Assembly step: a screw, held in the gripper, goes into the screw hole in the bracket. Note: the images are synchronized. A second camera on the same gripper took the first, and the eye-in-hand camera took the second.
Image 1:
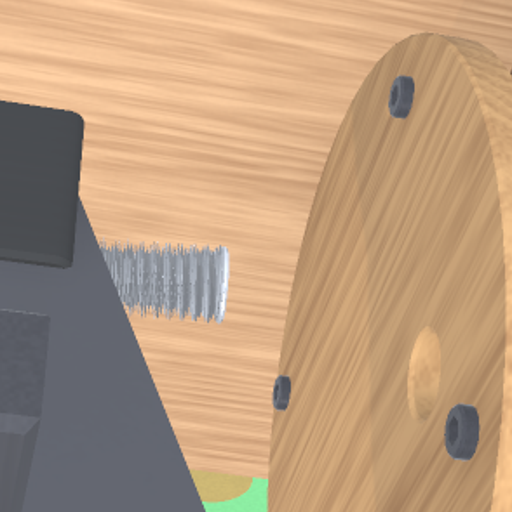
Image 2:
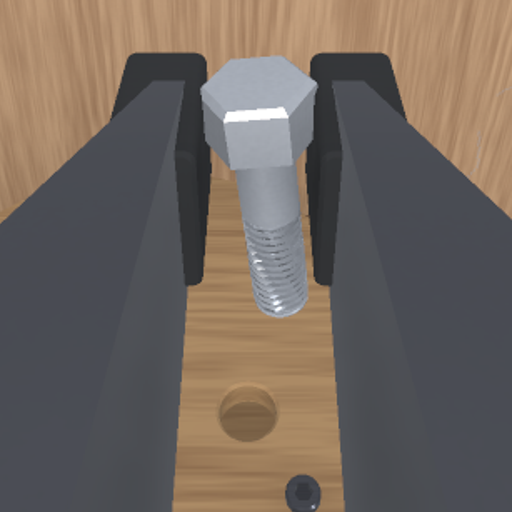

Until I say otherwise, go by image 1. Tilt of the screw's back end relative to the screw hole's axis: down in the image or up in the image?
Down
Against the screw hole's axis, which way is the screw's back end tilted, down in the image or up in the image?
Down
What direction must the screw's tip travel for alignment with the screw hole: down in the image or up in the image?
Down
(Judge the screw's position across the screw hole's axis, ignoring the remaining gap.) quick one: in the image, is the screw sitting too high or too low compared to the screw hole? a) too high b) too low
a
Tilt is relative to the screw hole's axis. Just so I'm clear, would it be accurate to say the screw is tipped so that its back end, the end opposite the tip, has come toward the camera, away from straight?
No
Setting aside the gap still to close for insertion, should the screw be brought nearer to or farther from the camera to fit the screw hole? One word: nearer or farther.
farther
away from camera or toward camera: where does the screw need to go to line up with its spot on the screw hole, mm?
away from camera, 1.0 mm
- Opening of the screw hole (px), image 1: [423, 374]
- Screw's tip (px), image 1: [224, 285]
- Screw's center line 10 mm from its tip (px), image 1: [124, 277]
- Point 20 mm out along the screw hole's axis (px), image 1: [231, 350]
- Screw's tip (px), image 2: [281, 296]
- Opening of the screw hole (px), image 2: [247, 410]
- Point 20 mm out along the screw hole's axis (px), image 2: [246, 328]
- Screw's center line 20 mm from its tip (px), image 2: [268, 193]
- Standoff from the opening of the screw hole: 21.7 mm
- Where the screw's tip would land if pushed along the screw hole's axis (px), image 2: [279, 386]
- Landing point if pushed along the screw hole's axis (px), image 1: [433, 313]
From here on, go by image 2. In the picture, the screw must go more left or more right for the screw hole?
More left
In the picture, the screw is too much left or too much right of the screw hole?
Too much right
